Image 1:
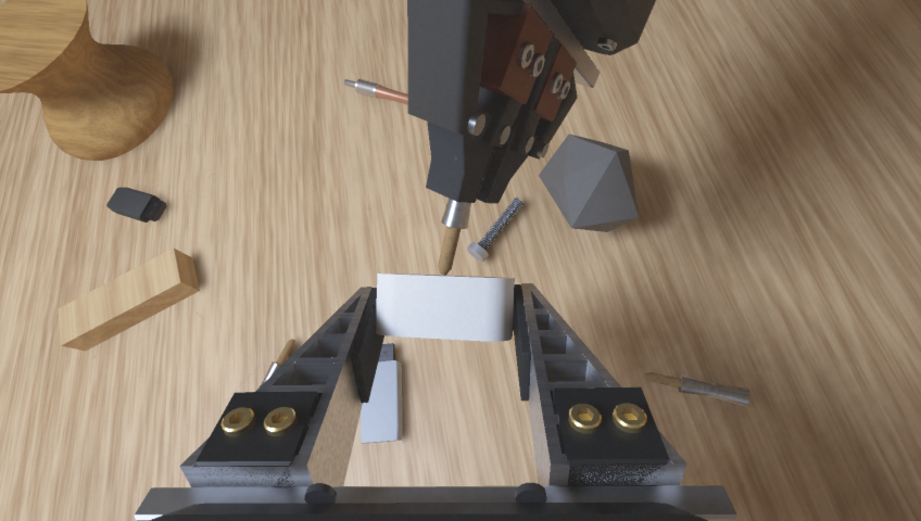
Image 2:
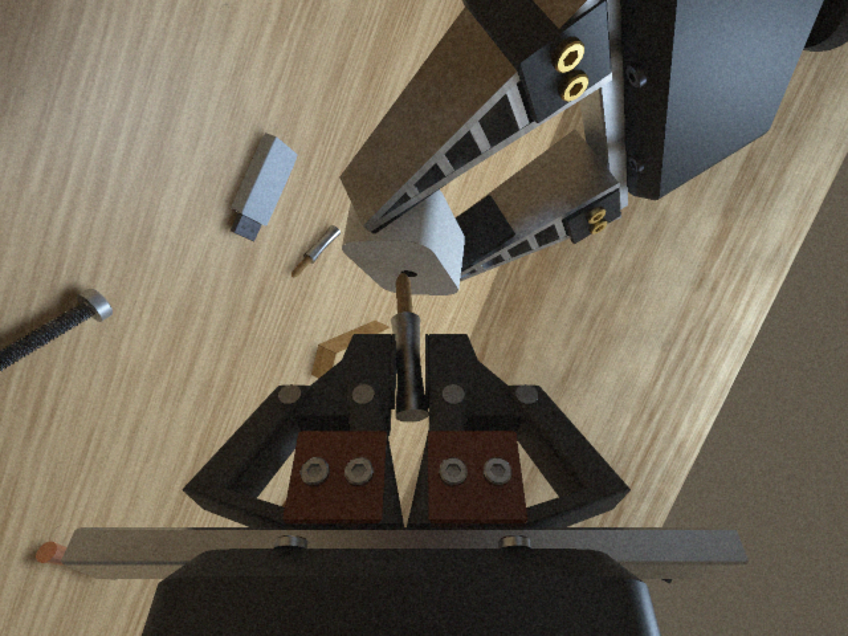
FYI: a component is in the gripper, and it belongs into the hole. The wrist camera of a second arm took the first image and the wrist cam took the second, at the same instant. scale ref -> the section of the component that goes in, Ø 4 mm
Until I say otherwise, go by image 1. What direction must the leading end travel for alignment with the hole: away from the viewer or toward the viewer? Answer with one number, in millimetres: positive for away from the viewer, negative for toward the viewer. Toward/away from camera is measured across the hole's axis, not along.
-1.9

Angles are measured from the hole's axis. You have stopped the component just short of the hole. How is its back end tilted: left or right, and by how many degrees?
Right, 10°

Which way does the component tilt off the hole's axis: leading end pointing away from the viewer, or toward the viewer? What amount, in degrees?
Away, 19°

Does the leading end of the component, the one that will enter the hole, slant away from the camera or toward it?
away

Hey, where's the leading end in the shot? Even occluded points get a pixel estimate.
(443, 273)

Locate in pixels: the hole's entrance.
(442, 275)

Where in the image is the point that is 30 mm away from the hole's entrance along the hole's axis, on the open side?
(446, 168)

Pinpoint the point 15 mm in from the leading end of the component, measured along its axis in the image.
(454, 223)

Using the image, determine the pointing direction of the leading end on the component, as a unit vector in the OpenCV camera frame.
[-0.22, 0.93, 0.29]

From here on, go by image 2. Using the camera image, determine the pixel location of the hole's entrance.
(409, 273)

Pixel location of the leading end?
(402, 275)

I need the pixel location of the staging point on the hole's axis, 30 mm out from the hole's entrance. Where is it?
(392, 383)

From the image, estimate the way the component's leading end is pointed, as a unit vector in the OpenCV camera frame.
[-0.08, -0.83, 0.55]

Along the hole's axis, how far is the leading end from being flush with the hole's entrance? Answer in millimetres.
0.4 mm

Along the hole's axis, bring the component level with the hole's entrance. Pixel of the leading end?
(402, 273)

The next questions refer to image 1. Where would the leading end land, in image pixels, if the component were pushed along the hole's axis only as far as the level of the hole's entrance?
(443, 275)
